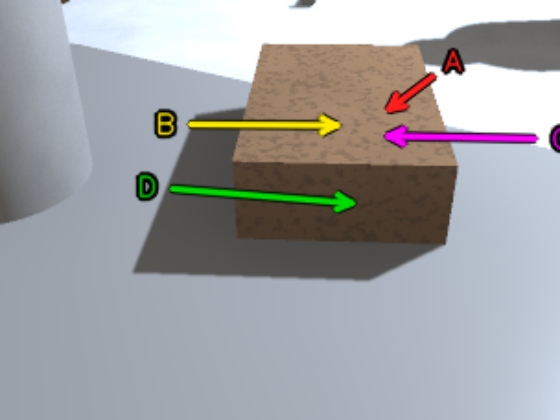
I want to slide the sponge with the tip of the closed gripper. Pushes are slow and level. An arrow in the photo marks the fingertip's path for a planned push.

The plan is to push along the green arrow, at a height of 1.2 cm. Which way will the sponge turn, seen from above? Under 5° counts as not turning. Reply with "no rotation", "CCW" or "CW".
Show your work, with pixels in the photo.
The push goes from (172, 188) to (351, 203).
In the photo, it goes mostly right.
The center of mass is at (339, 128). Projected to the push's height, it's at (339, 135).
The push's line passes below the center of mass.
Pushing right, below the center of mass, turns it counterclockwise.
Answer: CCW
